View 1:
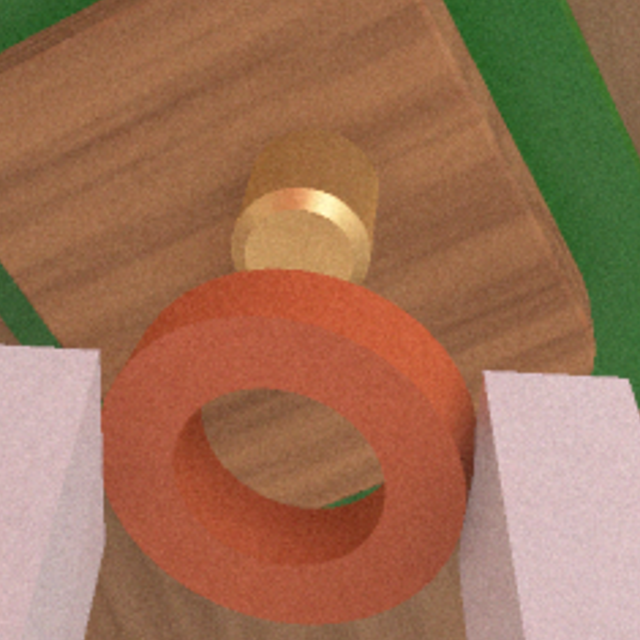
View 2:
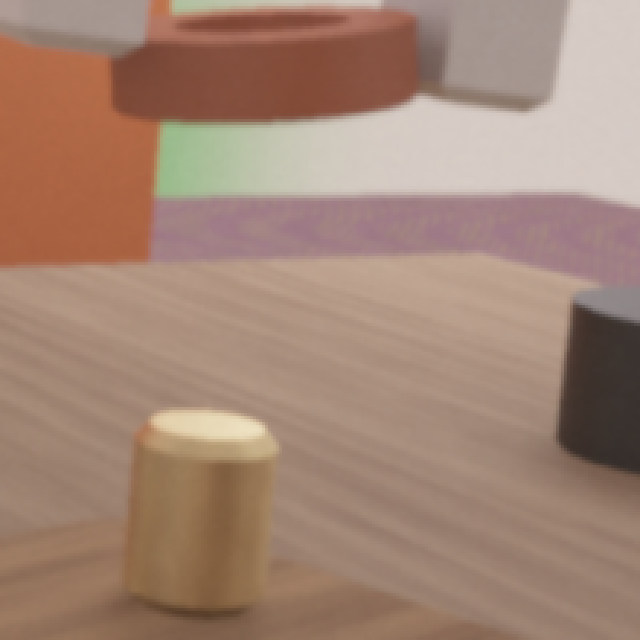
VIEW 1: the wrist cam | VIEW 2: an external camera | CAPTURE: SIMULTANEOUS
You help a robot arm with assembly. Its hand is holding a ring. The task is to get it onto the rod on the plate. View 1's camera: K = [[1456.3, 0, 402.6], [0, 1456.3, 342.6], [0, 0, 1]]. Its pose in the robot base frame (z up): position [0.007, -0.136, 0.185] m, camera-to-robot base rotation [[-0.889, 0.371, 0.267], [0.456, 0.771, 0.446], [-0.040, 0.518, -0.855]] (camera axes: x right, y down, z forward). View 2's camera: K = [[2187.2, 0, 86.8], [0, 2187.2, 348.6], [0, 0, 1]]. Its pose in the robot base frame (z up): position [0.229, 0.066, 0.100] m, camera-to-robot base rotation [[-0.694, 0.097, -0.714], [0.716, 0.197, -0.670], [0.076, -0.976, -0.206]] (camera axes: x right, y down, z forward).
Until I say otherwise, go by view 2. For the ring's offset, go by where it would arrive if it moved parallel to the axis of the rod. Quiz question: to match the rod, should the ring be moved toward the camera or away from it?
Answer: Toward it
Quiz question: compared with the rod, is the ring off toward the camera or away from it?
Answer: Away from it
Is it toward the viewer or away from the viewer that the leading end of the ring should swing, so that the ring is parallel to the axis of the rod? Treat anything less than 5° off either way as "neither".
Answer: neither
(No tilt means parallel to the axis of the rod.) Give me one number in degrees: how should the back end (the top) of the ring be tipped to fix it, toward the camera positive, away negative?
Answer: -3°
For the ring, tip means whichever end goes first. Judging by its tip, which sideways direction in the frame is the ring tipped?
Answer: Right
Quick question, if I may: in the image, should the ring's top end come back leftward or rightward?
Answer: It should come back 7° rightward.
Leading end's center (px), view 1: [301, 425]
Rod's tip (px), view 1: [299, 258]
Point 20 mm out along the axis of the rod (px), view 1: [278, 355]
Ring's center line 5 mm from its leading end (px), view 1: [287, 458]
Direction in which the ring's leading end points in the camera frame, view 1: [0.17, -0.51, 0.84]
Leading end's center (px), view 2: [264, 101]
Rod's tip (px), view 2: [207, 424]
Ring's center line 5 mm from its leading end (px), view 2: [262, 53]
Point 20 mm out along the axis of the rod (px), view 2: [224, 237]
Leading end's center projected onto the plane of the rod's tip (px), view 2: [234, 421]
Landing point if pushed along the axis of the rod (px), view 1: [332, 247]
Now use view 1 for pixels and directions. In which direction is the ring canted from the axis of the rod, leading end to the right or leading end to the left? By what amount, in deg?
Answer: 8° right
